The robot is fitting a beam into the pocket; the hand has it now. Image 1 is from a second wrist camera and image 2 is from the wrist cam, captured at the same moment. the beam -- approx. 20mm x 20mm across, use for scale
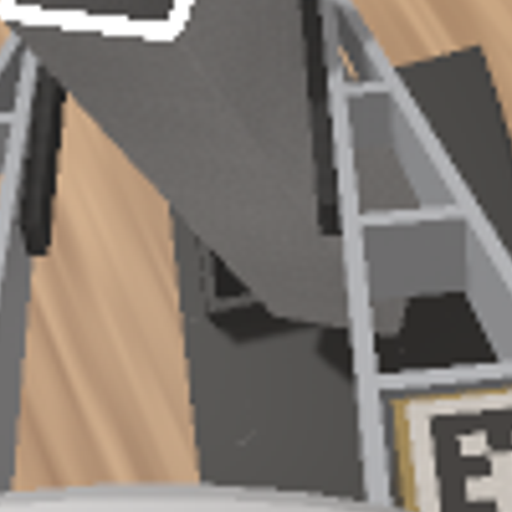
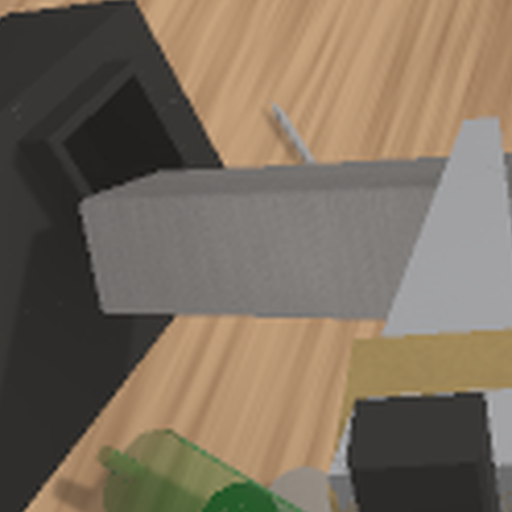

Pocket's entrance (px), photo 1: (273, 224)
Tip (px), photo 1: (349, 262)
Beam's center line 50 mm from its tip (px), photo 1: (246, 120)
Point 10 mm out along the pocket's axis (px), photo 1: (255, 199)
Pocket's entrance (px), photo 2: (127, 154)
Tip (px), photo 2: (135, 240)
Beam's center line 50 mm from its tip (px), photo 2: (372, 236)
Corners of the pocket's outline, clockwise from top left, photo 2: (61, 143), (134, 73), (185, 164), (120, 236)
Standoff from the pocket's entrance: 3.1 mm
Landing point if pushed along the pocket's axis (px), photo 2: (121, 240)
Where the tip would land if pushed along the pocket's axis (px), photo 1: (354, 269)

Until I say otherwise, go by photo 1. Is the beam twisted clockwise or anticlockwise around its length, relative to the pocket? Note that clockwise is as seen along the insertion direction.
Clockwise

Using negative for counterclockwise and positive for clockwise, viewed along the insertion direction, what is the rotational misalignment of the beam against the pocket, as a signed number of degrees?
+23.8°

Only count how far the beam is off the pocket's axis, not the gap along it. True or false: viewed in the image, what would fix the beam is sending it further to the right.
False

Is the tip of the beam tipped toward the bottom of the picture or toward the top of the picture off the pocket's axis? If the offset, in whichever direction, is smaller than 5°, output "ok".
ok

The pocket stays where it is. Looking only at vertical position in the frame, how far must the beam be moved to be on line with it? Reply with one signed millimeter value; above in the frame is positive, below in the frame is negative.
+9.0 mm

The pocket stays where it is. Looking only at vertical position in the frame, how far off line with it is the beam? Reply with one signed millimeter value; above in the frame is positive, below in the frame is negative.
-9.0 mm

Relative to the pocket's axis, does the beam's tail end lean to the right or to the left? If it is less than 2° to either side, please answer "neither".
neither

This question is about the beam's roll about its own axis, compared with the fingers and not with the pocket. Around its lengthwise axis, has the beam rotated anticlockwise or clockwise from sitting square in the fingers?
Clockwise

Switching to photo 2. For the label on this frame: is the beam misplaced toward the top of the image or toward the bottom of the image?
Bottom

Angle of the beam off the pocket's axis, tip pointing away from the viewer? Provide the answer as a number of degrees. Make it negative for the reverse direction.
1.1
